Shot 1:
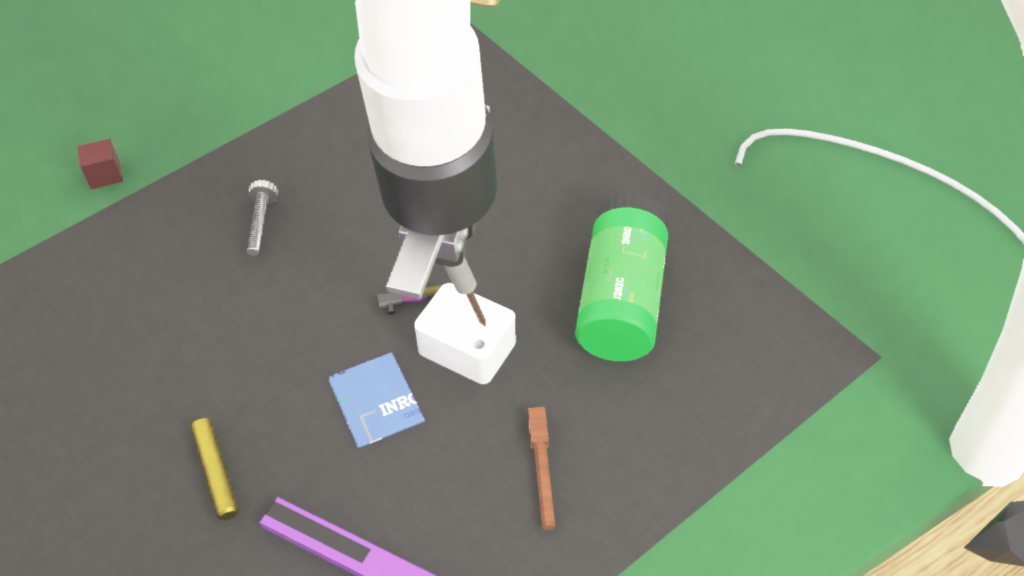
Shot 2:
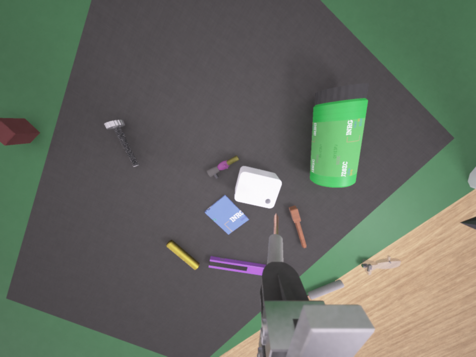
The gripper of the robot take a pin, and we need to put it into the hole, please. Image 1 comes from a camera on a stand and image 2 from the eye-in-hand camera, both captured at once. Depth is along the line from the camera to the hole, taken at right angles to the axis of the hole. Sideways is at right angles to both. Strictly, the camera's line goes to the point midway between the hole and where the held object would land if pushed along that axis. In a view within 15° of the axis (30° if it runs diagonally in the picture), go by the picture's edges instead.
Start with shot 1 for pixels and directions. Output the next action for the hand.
Tilt the pin's rear end 14° right, pivoting on its tip. Move the pin 4.2 mm left and 4.3 mm farther from the camera. Then guide it straight in.
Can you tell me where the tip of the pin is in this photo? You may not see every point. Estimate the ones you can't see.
(485, 326)
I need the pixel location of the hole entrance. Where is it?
(479, 344)
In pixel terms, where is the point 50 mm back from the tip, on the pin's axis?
(460, 274)
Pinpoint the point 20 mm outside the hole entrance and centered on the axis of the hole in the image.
(477, 324)
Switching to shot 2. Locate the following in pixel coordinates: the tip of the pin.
(276, 213)
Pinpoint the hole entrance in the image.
(267, 201)
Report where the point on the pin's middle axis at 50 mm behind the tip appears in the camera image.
(275, 248)
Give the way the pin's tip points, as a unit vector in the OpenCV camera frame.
[0.23, -0.38, 0.90]
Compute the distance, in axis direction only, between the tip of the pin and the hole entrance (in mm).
23.7 mm
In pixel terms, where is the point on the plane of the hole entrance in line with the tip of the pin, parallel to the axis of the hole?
(272, 203)
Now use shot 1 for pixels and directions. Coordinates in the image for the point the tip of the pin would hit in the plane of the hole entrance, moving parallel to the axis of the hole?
(486, 349)
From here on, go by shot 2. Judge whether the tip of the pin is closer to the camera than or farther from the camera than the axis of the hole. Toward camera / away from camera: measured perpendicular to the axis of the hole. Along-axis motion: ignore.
farther
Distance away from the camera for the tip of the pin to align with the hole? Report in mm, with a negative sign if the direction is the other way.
-4.6
